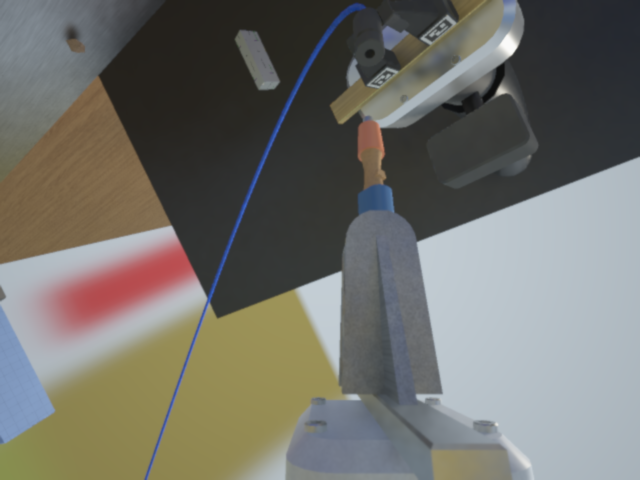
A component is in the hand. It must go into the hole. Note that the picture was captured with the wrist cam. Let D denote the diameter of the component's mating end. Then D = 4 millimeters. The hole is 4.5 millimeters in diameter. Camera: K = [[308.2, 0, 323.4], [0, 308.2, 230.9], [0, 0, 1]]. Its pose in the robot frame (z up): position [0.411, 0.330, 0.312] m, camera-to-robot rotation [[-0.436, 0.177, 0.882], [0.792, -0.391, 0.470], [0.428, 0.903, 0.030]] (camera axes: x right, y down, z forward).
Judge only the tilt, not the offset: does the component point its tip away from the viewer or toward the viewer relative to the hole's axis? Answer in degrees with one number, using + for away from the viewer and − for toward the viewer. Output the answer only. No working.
0
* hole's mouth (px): (369, 53)
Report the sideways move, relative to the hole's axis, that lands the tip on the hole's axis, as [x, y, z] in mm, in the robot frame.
[-2.7, 1.8, 0.5]
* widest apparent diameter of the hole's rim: 11 px
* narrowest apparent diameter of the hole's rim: 9 px
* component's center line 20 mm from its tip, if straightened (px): (371, 160)
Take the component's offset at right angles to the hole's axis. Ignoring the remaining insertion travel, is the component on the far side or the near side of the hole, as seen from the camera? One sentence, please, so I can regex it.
It is on the far side.
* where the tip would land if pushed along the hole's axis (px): (363, 57)
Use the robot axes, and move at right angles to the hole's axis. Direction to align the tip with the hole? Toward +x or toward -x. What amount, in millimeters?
2.7 mm -x
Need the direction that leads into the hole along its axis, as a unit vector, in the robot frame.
[0.21, 0.55, -0.81]
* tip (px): (368, 119)
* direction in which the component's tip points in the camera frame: [0.00, -0.91, 0.42]
